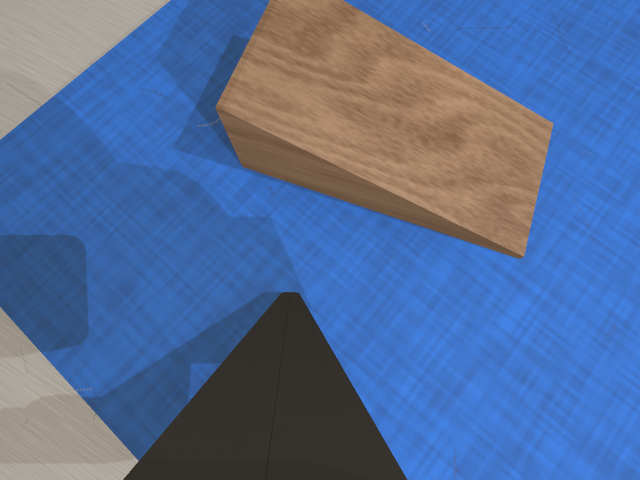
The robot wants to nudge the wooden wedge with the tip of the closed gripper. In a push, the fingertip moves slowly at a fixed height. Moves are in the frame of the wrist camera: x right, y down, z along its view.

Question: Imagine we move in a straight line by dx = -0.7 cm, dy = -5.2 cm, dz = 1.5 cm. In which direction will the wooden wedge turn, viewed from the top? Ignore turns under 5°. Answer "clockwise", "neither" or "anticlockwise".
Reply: clockwise
